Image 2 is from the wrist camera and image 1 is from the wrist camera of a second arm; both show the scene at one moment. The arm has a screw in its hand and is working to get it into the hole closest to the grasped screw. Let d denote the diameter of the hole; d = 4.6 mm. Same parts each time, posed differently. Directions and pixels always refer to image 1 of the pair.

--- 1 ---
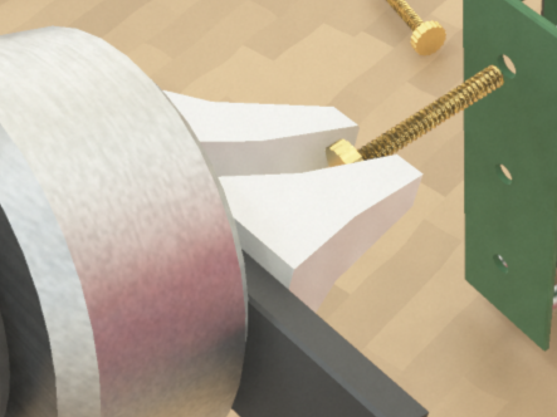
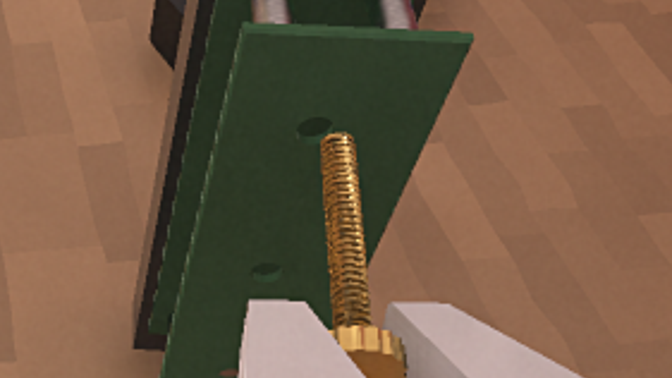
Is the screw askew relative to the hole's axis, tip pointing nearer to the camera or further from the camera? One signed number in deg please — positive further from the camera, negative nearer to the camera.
-5.0

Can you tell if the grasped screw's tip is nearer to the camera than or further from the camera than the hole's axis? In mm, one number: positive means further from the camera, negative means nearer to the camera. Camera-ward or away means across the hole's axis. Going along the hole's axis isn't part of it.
-2.5
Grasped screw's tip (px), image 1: [497, 74]

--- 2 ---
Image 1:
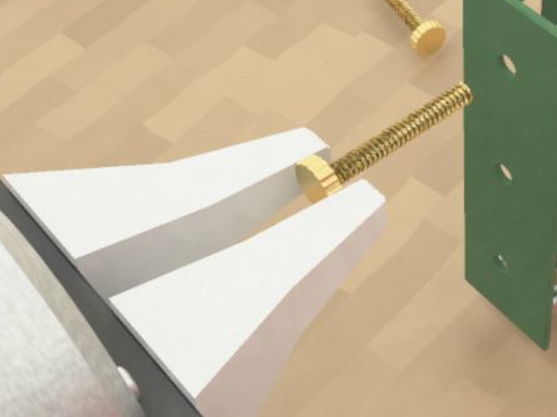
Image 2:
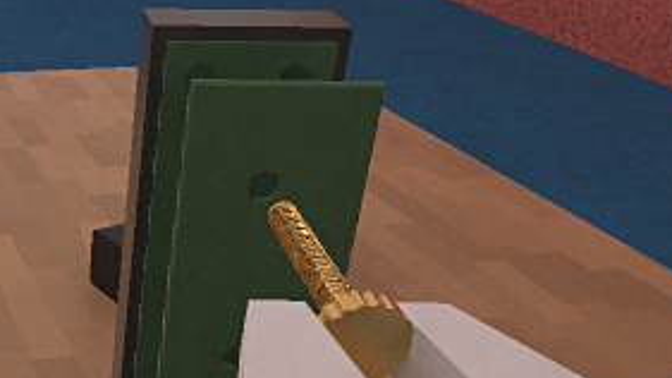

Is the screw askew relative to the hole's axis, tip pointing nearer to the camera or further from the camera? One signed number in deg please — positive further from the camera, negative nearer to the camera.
0.0

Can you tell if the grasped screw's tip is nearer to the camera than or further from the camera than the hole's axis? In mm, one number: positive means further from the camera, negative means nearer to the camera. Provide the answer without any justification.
0.0
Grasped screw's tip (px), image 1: [465, 92]
